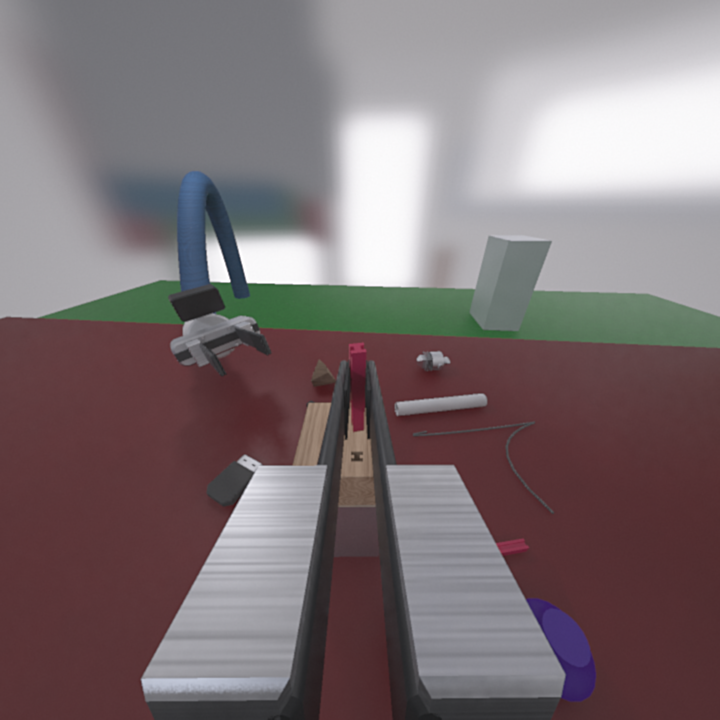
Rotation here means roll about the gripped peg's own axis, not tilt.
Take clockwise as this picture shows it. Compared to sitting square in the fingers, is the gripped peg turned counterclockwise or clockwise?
Counterclockwise
